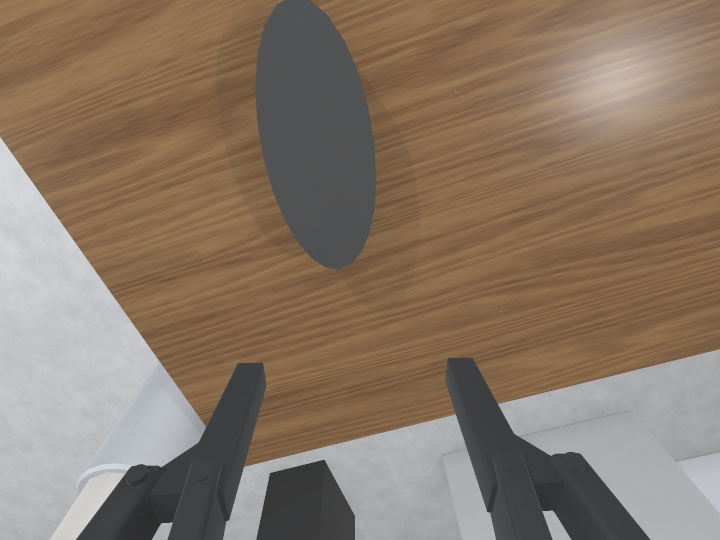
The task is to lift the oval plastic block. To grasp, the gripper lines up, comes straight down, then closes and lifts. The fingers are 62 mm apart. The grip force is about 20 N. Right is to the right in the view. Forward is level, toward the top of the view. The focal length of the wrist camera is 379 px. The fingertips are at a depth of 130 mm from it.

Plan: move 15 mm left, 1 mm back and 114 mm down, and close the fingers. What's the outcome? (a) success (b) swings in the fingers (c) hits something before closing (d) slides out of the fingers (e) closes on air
e
